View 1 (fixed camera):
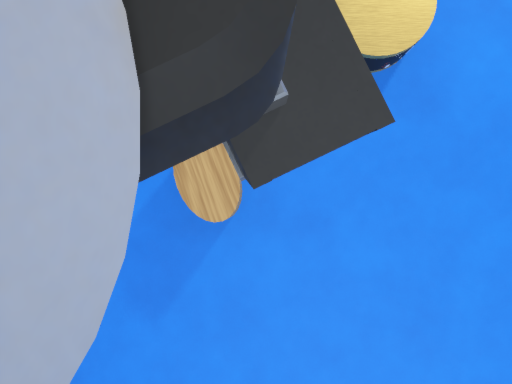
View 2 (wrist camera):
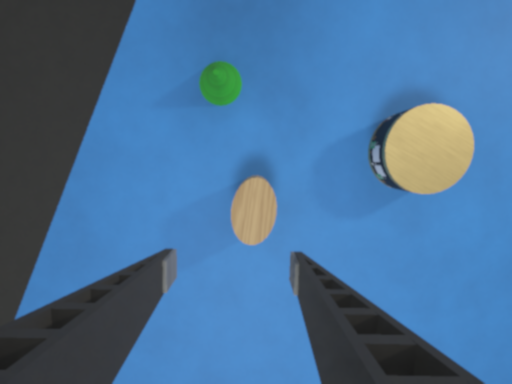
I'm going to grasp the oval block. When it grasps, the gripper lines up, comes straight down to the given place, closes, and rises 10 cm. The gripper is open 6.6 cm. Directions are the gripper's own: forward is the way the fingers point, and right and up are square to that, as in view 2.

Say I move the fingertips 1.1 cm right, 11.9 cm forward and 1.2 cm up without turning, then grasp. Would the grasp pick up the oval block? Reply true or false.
true

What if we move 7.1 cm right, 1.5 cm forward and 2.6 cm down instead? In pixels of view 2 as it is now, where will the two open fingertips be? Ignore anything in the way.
[292, 293] and [390, 295]

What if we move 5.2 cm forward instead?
[197, 235] and [279, 237]

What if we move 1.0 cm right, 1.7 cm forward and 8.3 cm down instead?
[200, 366] and [294, 367]

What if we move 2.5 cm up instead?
[176, 222] and [291, 224]
